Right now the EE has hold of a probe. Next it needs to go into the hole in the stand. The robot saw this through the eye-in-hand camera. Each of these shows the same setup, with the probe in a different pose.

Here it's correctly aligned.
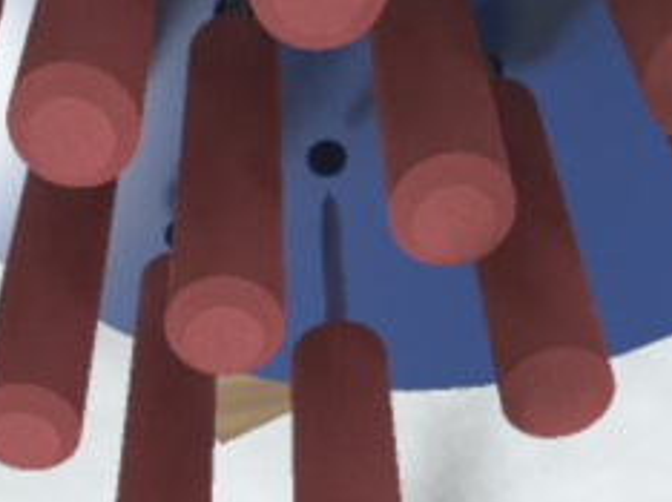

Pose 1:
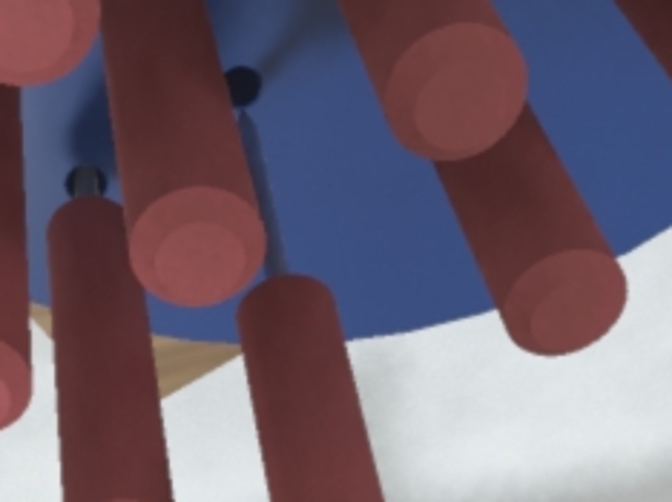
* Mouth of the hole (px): [240, 87]
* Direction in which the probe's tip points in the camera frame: [-0.14, -0.80, 0.58]

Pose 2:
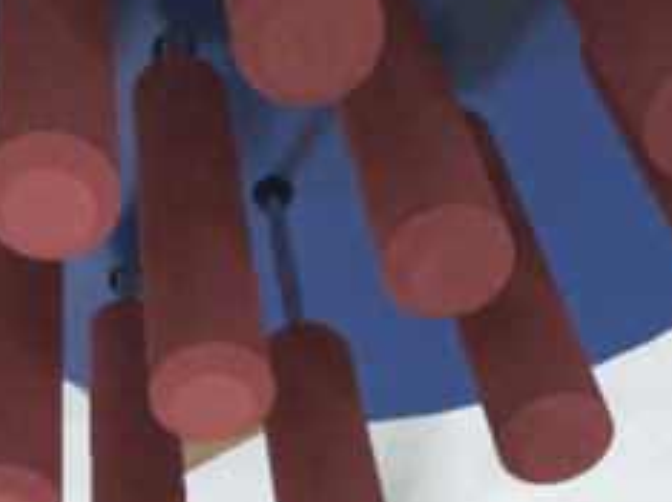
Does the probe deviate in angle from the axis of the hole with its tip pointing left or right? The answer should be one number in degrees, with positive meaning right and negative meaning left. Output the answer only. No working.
0
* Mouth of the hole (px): [273, 194]
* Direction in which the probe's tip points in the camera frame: [-0.09, -0.71, 0.70]

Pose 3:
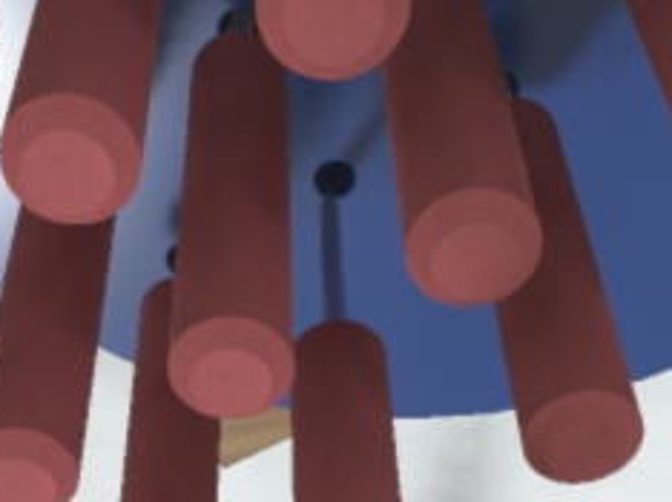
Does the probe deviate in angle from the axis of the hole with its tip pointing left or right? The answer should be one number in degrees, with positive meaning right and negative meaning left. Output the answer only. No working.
0
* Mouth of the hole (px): [334, 179]
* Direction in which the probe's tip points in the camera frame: [0.00, -0.72, 0.70]

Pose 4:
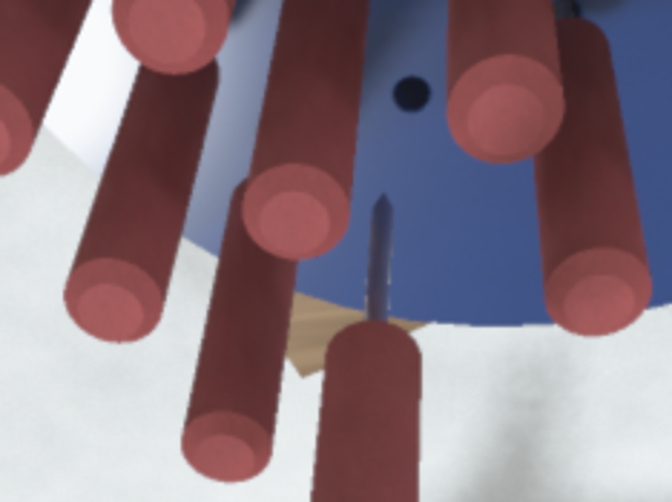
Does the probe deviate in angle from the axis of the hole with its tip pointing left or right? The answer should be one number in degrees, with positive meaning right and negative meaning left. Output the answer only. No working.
0
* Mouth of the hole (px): [411, 94]
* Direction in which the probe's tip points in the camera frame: [0.09, -0.71, 0.70]

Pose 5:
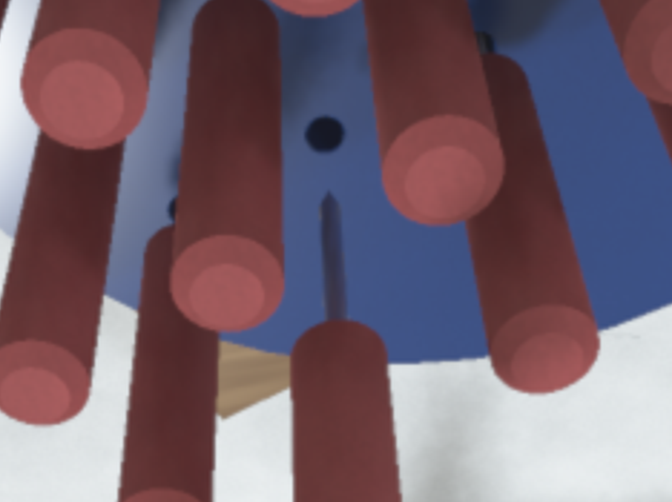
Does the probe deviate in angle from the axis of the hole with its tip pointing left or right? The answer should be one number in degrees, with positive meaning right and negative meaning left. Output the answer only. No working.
0
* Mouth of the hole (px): [325, 134]
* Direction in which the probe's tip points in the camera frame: [0.00, -0.72, 0.70]

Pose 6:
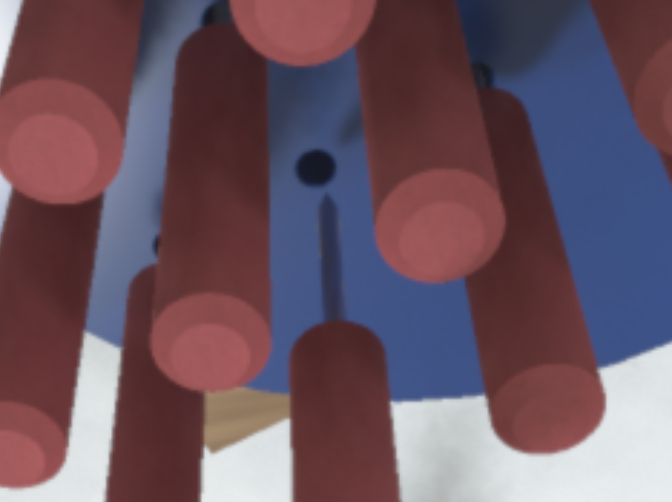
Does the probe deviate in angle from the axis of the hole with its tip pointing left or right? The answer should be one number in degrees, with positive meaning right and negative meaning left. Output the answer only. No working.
0
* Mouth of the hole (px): [316, 168]
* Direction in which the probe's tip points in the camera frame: [0.00, -0.72, 0.70]

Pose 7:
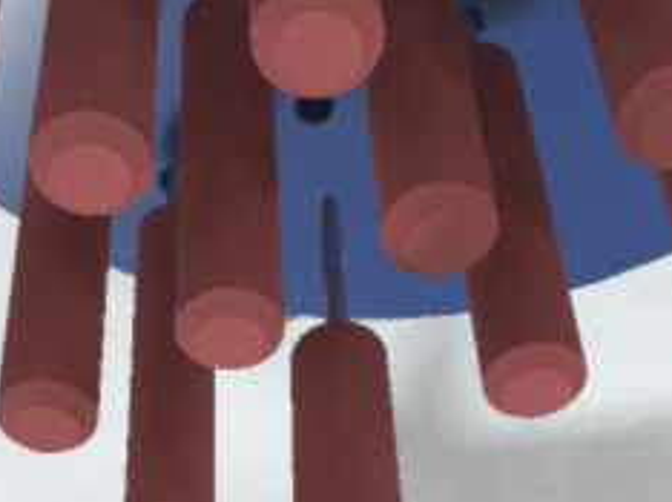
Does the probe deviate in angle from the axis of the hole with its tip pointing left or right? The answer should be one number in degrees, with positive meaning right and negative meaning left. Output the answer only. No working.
1
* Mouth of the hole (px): [314, 107]
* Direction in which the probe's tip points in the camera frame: [0.00, -0.72, 0.70]
